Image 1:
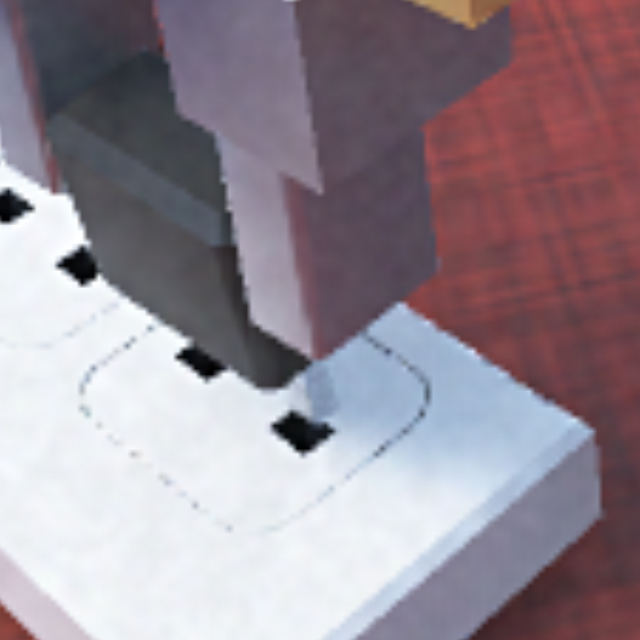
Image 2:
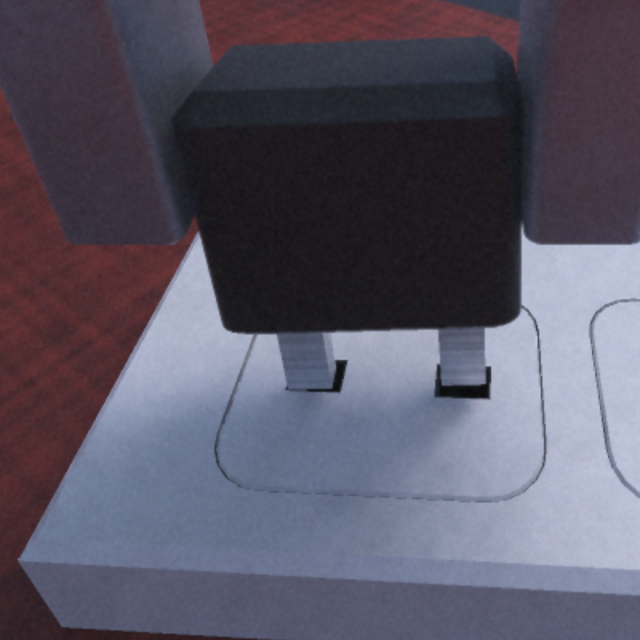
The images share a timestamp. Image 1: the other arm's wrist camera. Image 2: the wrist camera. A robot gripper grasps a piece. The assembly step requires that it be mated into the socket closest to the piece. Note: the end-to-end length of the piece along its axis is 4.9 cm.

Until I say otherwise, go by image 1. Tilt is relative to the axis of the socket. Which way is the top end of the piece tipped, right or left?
It's tipped left.
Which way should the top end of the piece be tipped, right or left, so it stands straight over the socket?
It should be tipped right.
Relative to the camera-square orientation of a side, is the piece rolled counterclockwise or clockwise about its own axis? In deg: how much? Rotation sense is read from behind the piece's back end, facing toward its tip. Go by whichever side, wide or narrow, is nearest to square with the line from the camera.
counterclockwise, 29 deg
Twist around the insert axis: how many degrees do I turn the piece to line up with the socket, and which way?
3°, clockwise
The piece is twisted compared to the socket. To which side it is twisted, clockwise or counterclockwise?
Counterclockwise
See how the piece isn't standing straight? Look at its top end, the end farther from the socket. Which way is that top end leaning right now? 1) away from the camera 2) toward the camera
2
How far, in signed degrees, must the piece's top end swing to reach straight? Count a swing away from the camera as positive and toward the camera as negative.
+5°
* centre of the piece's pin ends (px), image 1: (260, 372)
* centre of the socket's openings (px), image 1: (253, 393)
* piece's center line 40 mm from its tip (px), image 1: (197, 177)
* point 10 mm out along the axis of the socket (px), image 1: (241, 342)
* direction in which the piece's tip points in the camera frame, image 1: [0.09, 0.75, 0.65]
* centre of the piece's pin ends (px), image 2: (388, 378)
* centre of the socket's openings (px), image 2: (389, 378)
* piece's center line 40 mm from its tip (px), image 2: (360, 133)
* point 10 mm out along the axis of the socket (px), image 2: (386, 332)
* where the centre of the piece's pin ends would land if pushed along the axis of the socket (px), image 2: (388, 389)
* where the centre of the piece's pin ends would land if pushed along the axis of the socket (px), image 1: (263, 384)
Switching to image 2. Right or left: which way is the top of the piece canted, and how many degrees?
Left, 2 degrees
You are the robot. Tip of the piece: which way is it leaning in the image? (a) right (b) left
a
